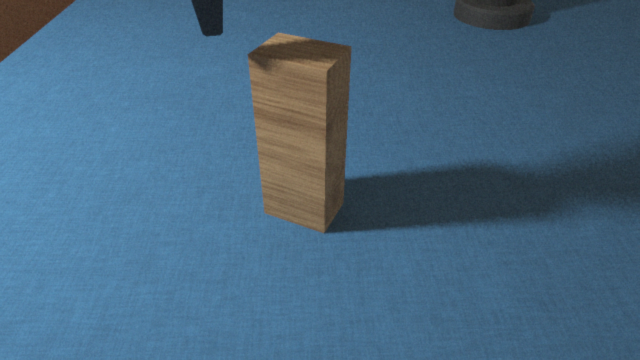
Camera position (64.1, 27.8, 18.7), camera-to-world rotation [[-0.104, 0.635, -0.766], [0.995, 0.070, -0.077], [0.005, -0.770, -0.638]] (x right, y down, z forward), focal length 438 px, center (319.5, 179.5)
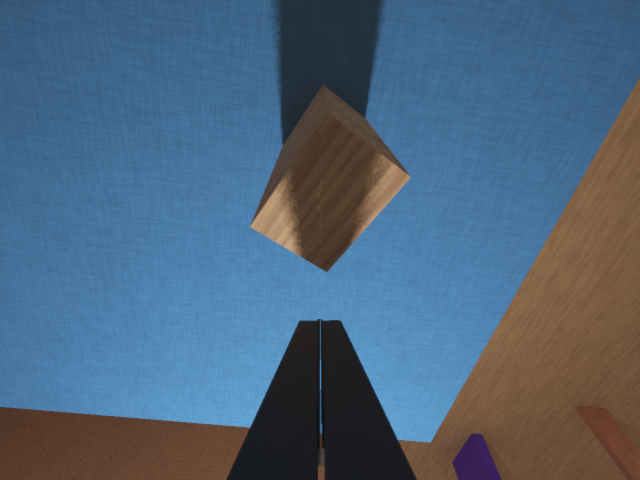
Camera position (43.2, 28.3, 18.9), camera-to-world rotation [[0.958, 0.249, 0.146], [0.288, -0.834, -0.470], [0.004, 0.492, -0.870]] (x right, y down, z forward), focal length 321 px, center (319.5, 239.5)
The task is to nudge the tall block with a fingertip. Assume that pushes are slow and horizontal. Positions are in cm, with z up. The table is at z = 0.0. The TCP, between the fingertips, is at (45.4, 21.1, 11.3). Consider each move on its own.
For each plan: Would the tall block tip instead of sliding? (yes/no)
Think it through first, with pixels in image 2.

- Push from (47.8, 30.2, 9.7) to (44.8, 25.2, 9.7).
Center of mass: (324, 156)
Path: (519, 38) to (338, 187)
The push is 9.7 cm up, and the edge of the base is 2.1 cm past the center of mass.
Tipping takes table friction over about 0.2, and most tables have more.
Answer: yes

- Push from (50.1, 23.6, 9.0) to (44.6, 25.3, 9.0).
Center of mass: (324, 156)
Path: (461, 261) to (333, 178)
The push is 9.0 cm up, and the edge of the base is 1.5 cm past the center of mass.
Tipping takes table friction over about 0.2, and most tables have more.
Answer: yes
